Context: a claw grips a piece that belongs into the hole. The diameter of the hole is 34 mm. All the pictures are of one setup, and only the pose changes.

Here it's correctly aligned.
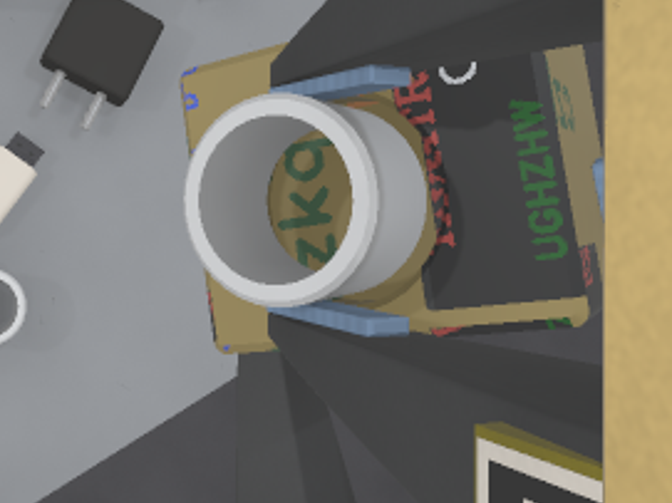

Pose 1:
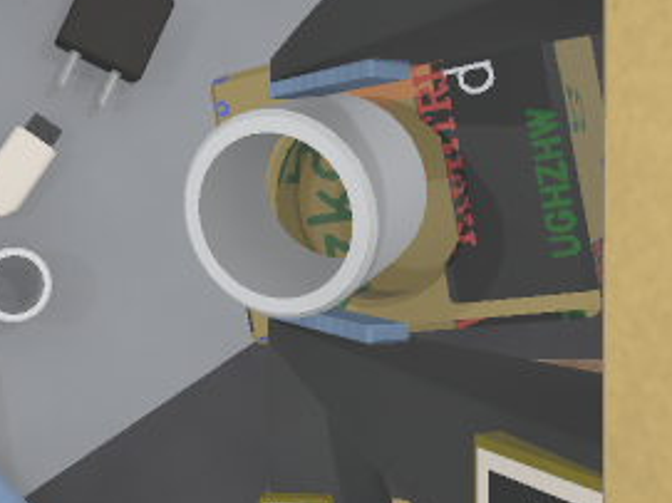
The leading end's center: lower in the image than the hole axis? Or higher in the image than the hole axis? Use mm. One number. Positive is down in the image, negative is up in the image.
-3.2
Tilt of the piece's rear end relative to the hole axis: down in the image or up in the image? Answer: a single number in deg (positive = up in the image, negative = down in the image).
-8
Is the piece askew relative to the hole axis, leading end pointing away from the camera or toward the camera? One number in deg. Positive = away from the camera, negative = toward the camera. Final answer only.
-1
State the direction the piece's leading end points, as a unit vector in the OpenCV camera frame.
[0.52, -0.19, 0.83]

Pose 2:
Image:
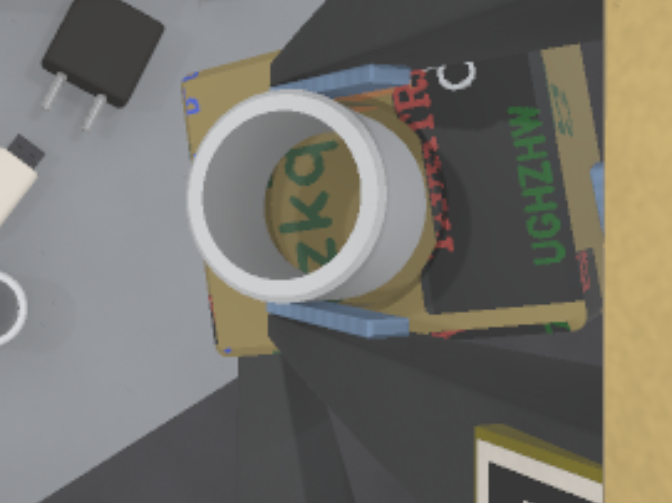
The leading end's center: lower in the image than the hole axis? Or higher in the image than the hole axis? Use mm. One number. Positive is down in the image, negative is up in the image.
0.0
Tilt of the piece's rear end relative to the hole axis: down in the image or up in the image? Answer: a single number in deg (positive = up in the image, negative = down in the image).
4
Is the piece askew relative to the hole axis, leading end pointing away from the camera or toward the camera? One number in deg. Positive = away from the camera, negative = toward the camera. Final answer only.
3
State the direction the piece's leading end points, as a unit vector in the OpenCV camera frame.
[0.48, 0.08, 0.87]

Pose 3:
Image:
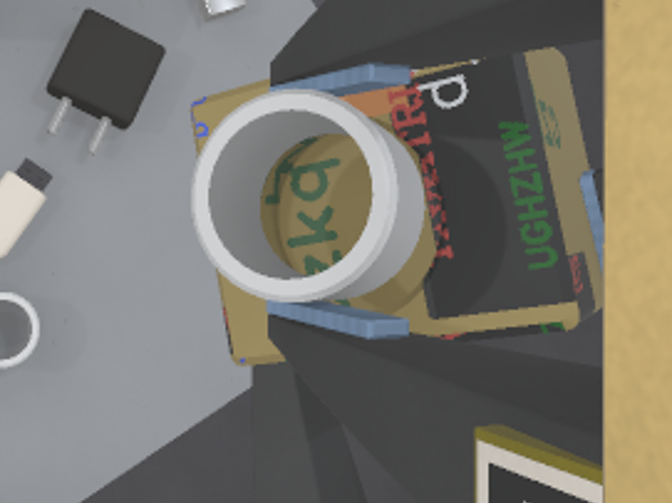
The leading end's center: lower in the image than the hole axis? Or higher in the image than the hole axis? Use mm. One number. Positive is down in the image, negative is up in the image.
-2.1
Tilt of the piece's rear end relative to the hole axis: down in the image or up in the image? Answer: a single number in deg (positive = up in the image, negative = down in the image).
4
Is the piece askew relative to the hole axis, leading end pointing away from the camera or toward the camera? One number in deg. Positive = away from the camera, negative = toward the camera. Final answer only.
8
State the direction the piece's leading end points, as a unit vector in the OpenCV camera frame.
[0.41, 0.10, 0.91]

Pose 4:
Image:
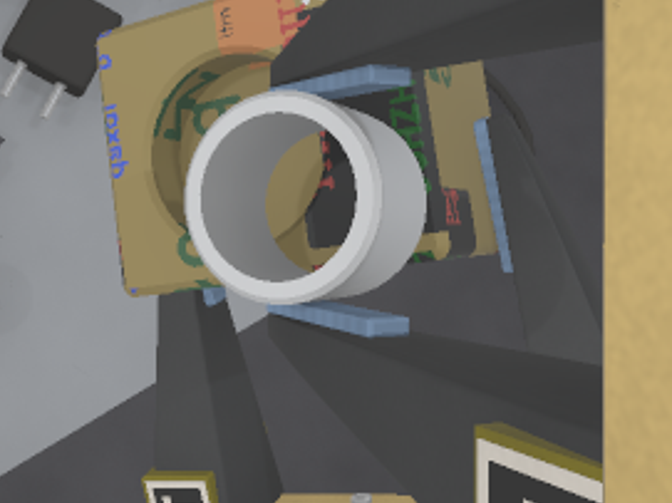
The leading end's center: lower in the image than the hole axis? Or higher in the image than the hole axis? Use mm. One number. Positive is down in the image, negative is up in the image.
6.9
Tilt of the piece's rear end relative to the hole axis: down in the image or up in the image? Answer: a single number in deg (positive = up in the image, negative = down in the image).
1
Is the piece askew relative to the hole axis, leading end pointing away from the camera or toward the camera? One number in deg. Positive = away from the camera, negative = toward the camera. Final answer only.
1
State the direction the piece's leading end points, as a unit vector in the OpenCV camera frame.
[0.51, 0.05, 0.86]
